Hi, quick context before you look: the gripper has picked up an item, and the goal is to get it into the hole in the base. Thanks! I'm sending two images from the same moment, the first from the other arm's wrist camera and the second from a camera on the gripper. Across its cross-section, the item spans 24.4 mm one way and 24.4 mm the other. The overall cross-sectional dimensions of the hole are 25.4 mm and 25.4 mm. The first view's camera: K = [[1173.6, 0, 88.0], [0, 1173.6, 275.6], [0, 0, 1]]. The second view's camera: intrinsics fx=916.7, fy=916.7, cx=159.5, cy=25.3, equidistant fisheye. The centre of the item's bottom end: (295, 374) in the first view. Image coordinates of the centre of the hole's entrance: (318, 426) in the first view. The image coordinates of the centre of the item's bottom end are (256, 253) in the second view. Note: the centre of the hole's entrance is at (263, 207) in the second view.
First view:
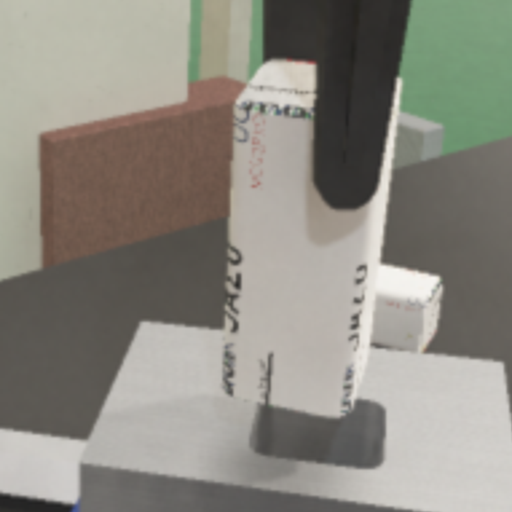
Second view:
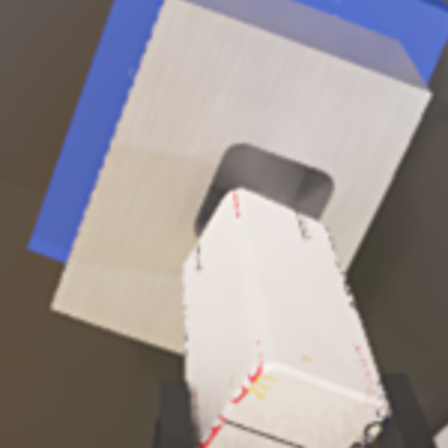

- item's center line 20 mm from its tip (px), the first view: (303, 285)
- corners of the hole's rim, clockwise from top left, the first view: (261, 386), (386, 401), (384, 472), (245, 453)
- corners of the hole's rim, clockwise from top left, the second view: (230, 137), (340, 176), (294, 273), (187, 236)
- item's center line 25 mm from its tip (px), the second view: (268, 321)
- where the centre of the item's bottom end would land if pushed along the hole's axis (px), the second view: (255, 228)
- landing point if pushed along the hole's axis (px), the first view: (291, 423)

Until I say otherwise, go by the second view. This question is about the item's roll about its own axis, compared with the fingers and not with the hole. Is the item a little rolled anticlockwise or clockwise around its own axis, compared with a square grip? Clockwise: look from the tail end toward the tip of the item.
clockwise

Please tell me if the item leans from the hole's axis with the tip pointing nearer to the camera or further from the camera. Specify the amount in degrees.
nearer, 2°

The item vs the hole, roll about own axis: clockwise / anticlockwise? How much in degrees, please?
clockwise, 7°

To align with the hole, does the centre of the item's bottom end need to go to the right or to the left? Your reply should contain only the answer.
right

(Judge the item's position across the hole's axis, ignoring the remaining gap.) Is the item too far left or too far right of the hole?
left

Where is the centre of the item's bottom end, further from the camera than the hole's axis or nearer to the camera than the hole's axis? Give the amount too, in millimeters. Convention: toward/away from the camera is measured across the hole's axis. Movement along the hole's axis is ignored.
further, 5.0 mm

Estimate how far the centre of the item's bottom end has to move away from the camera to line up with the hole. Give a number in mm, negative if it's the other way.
-5.0

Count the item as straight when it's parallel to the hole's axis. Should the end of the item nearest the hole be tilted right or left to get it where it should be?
right

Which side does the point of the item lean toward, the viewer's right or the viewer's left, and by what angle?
The viewer's left, 4°
